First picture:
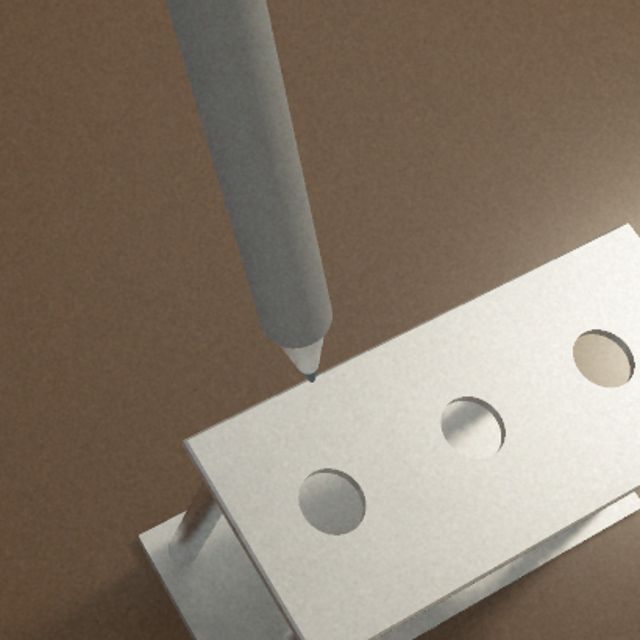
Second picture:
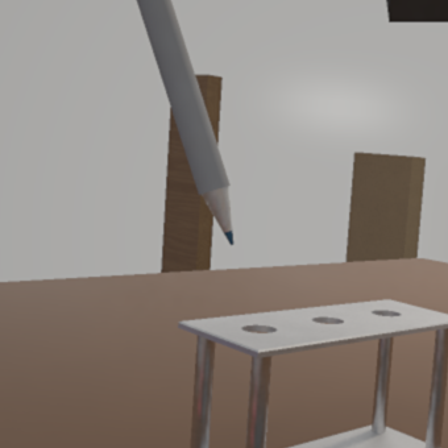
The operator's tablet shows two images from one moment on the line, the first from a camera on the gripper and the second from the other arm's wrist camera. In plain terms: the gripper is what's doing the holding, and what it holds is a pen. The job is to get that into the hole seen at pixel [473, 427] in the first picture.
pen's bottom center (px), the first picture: (311, 379)
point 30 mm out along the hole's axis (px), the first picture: (553, 340)
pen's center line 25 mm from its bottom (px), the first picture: (285, 275)
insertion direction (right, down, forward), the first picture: [-0.11, 0.49, 0.86]
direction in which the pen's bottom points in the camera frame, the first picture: [0.25, 0.57, 0.78]
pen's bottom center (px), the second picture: (232, 245)
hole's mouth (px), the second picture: (327, 320)
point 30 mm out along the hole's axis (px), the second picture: (335, 219)
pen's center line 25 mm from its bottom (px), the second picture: (204, 157)
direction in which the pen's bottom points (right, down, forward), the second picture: [0.28, 0.95, 0.10]
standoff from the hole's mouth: 21 mm
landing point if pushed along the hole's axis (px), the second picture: (227, 321)
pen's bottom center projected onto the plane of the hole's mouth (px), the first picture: (274, 439)
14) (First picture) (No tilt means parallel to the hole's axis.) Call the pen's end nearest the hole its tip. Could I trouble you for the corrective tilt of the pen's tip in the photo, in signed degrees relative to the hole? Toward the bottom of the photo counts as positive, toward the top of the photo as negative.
-6°
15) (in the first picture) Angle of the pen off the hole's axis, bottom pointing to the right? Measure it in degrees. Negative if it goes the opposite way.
20
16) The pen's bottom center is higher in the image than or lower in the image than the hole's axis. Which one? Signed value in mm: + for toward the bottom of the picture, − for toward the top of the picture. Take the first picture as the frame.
3
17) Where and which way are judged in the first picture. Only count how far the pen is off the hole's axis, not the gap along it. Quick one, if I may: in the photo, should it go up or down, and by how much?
Up, 3 mm
